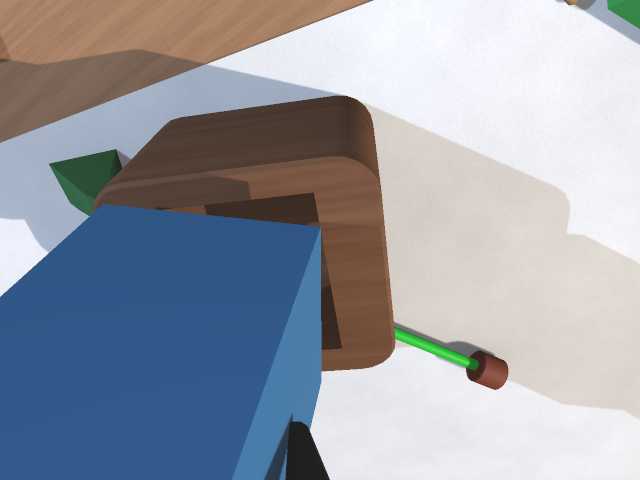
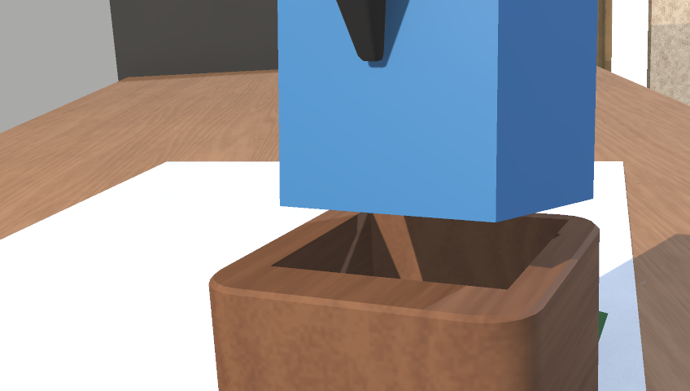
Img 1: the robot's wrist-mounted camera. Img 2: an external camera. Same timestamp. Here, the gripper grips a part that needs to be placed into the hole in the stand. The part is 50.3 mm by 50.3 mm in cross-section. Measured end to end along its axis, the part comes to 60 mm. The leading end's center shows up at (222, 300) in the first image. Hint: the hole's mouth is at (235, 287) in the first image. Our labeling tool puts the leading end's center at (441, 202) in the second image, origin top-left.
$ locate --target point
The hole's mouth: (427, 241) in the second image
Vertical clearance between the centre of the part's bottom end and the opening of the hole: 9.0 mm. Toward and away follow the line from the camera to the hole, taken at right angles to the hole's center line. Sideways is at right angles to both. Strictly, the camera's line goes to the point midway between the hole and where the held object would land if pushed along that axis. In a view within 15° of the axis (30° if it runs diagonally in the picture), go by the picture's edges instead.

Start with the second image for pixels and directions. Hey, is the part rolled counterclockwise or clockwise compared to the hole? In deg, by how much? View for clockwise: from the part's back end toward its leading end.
Clockwise, 8.8°
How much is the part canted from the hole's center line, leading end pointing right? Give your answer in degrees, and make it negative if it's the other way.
-2.2
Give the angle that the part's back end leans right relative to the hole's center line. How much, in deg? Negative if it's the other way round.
2.2
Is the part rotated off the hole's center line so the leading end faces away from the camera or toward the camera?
Toward
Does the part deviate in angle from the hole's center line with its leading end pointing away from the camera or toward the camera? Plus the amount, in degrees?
Toward, 8.0°
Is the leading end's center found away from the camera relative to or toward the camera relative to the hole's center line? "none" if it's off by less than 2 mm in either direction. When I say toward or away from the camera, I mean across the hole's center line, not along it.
none
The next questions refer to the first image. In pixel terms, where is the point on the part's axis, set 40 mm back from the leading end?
(142, 448)
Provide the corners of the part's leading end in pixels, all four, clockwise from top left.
(103, 204), (320, 226), (321, 381), (150, 354)
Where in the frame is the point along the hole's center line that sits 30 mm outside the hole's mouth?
(206, 375)
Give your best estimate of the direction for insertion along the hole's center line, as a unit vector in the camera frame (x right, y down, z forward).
[0.05, -0.55, 0.84]
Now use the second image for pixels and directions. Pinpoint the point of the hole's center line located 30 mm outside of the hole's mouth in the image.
(423, 107)
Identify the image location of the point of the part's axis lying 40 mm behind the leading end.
(442, 17)
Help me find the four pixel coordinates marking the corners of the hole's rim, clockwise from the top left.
(270, 266), (370, 206), (569, 219), (507, 289)
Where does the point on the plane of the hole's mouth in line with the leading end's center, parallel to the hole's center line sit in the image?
(442, 241)
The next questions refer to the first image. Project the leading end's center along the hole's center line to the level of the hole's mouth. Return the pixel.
(229, 278)
